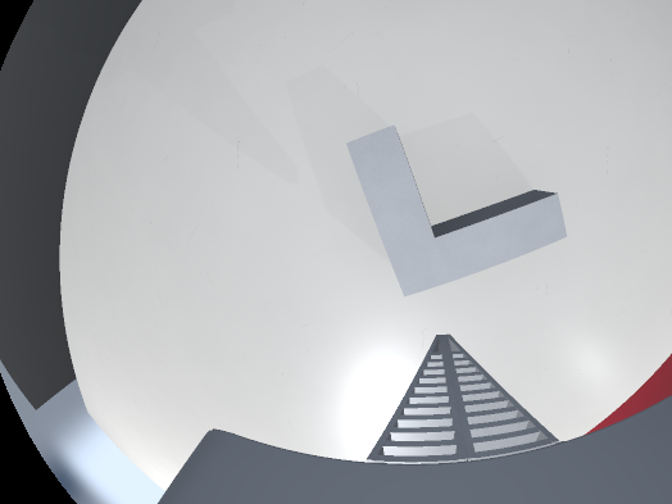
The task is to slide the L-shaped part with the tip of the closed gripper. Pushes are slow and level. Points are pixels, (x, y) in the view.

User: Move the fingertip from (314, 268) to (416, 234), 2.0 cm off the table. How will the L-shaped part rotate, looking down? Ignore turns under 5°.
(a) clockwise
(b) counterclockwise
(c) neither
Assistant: c

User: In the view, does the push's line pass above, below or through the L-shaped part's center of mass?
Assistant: Through it

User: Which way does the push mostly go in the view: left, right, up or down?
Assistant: right
